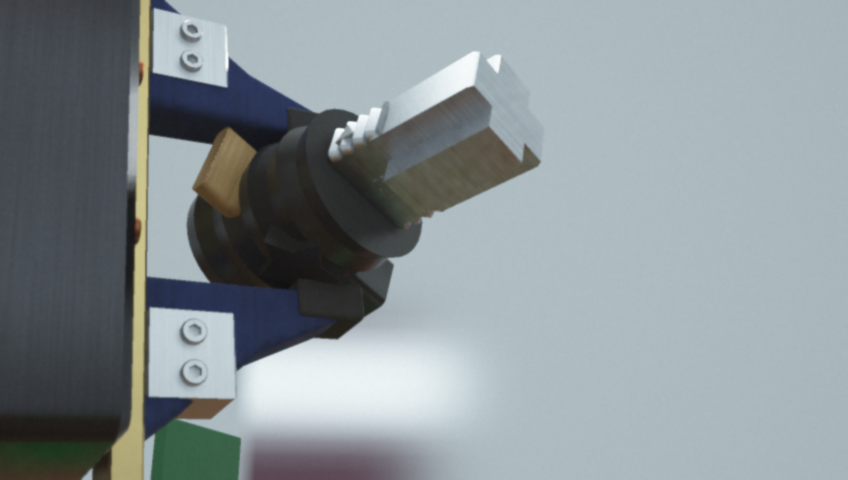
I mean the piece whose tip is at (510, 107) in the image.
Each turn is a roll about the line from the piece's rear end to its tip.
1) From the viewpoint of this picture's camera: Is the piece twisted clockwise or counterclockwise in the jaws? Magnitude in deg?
23.8° clockwise
